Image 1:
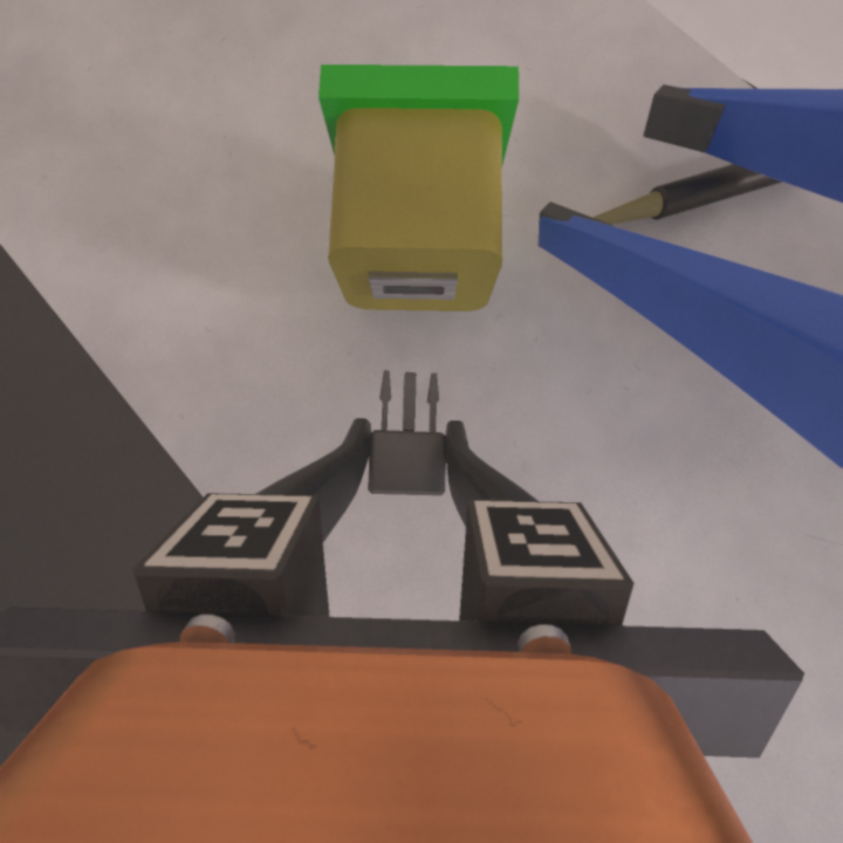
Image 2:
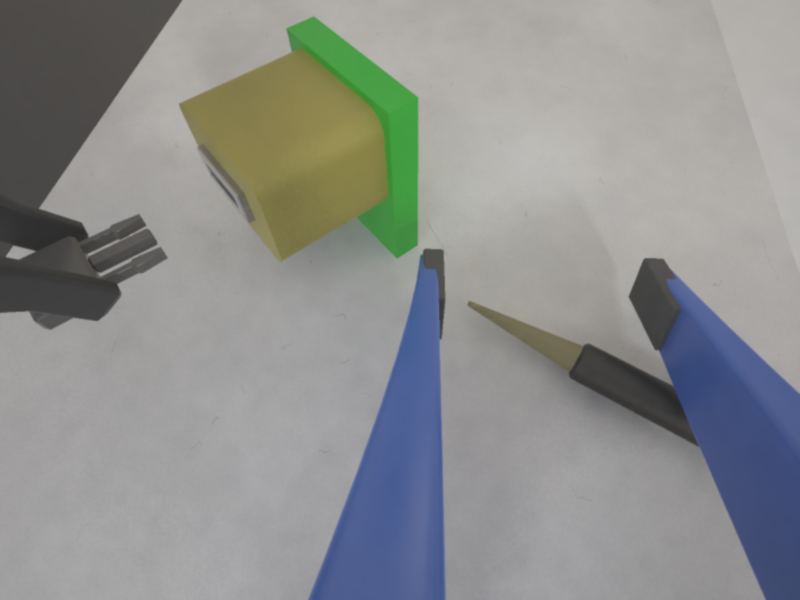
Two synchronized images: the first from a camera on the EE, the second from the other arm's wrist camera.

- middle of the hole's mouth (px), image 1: (413, 290)
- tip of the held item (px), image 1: (410, 373)
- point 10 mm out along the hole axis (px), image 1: (412, 323)
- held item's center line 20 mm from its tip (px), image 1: (407, 442)
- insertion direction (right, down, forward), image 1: [0.02, -0.99, 0.15]
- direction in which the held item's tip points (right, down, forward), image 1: [0.03, -0.98, 0.19]
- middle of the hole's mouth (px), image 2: (222, 185)
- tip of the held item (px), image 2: (153, 235)
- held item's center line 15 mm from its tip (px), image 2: (101, 261)
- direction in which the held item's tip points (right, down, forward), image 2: [0.79, -0.51, 0.34]
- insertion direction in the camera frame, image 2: [0.79, -0.54, 0.30]
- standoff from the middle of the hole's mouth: 23.3 mm
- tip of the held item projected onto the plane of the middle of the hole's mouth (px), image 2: (227, 196)
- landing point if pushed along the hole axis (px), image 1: (412, 298)
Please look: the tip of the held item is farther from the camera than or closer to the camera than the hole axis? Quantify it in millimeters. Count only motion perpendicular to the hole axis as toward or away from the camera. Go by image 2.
3.7 mm farther
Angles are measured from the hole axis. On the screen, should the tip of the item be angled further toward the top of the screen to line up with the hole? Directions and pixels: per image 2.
Yes
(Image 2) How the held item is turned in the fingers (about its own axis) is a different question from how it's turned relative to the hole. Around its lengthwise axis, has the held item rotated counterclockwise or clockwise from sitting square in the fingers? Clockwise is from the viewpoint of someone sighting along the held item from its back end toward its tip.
clockwise
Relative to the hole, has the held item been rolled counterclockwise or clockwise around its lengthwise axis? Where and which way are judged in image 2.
clockwise
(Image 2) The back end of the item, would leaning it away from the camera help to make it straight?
Yes
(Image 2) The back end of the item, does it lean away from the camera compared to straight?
No
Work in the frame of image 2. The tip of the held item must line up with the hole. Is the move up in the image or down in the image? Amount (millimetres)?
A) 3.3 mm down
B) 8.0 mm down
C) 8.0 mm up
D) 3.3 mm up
D
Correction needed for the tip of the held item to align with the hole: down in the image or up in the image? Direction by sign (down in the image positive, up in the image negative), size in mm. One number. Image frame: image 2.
-3.3
